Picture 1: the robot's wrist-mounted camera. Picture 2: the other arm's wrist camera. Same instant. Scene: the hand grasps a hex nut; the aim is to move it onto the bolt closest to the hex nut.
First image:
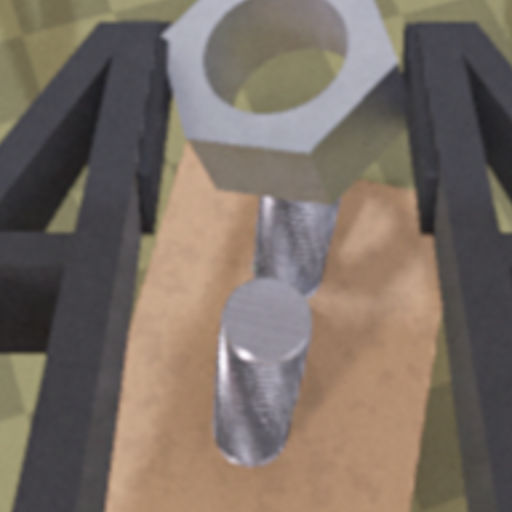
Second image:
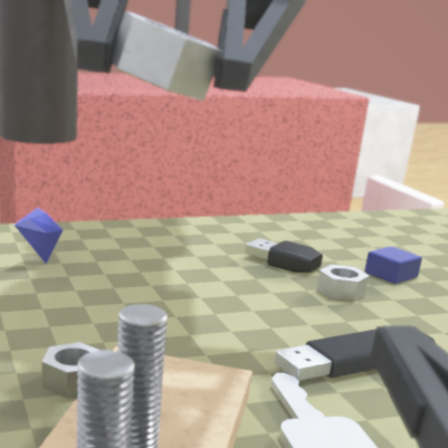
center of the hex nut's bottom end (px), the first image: [300, 108]
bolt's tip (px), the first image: [267, 318]
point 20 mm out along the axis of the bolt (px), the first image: [280, 232]
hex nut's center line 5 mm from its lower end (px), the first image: [285, 74]
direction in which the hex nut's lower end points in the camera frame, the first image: [0.22, 0.55, 0.81]
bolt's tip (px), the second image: [143, 313]
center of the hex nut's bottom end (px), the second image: [156, 80]
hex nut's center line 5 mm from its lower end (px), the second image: [166, 51]
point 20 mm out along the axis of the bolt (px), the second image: [148, 215]
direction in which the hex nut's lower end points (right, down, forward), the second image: [-0.34, 0.84, 0.41]
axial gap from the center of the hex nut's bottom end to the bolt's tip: 43.7 mm
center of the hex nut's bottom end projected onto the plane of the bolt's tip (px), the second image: [143, 310]
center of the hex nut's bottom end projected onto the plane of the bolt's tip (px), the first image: [266, 328]

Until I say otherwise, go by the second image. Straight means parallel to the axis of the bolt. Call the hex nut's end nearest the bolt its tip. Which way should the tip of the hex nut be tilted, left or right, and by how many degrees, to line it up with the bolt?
Right, 17 degrees

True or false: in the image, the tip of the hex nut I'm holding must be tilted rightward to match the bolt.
True

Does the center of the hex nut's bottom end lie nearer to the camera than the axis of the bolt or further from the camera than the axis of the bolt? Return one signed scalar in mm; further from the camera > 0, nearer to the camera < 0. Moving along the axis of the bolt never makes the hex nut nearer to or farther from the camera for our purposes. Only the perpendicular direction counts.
1.2

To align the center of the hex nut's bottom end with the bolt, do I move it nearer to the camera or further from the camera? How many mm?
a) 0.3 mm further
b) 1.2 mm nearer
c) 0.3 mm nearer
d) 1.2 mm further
b

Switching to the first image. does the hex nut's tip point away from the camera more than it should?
yes

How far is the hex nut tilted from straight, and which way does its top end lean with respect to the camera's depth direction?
3 degrees, top end toward the camera
